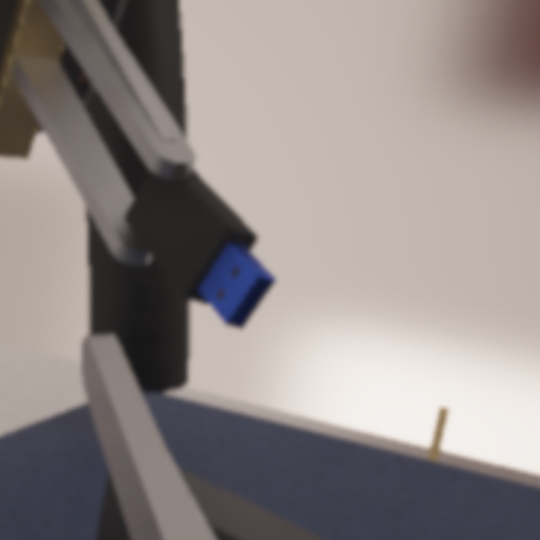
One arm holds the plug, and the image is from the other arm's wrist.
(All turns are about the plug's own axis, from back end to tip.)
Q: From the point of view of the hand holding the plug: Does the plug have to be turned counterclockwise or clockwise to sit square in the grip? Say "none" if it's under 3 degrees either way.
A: clockwise
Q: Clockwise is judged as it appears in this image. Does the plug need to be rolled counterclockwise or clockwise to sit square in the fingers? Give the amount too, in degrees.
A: counterclockwise, 14 degrees
